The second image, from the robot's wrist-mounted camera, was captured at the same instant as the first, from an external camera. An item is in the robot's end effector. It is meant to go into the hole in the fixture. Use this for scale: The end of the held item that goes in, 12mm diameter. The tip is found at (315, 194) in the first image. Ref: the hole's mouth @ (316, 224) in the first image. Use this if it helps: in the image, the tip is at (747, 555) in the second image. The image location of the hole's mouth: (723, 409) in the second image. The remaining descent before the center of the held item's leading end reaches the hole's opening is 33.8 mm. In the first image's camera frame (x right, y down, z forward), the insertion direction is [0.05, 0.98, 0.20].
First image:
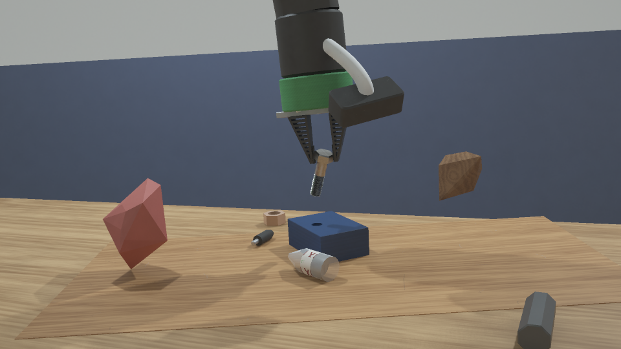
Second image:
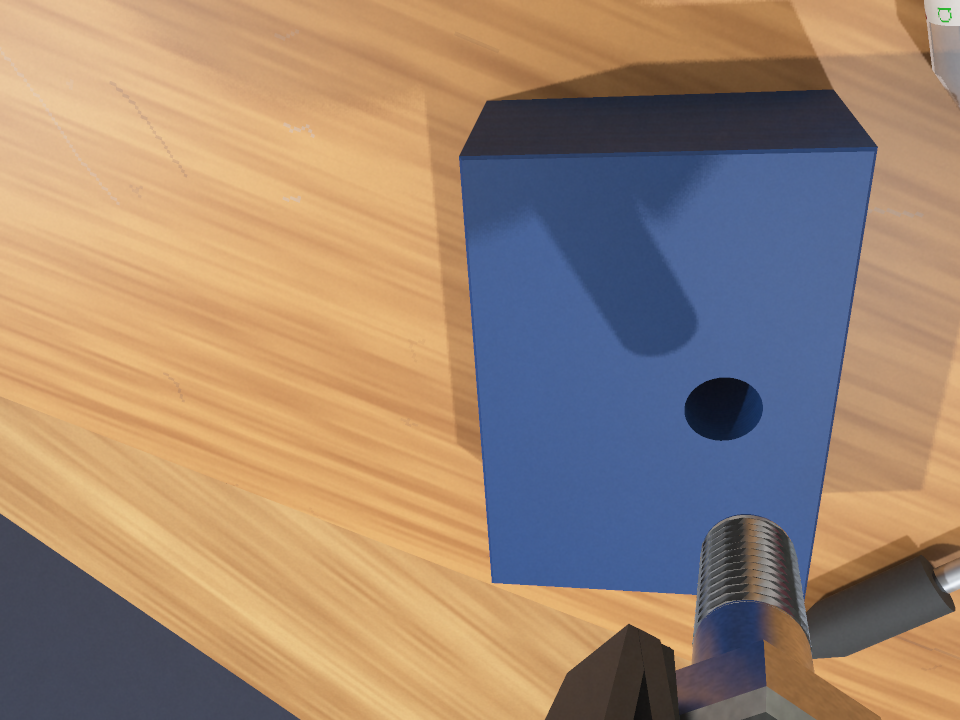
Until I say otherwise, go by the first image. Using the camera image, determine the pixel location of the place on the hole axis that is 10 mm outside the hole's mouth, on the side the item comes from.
(316, 215)
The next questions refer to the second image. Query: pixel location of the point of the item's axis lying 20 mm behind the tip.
(750, 630)
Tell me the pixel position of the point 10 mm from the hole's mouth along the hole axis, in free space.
(729, 446)
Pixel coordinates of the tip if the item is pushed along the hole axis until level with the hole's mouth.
(723, 409)
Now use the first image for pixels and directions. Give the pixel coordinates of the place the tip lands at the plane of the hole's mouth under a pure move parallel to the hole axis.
(316, 224)
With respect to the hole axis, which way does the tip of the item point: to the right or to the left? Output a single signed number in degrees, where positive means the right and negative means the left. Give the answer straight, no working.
-14
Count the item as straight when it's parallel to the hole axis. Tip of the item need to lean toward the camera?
Yes
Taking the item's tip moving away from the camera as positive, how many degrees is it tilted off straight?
14°
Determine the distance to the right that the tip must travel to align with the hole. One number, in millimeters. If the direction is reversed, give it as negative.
0.1
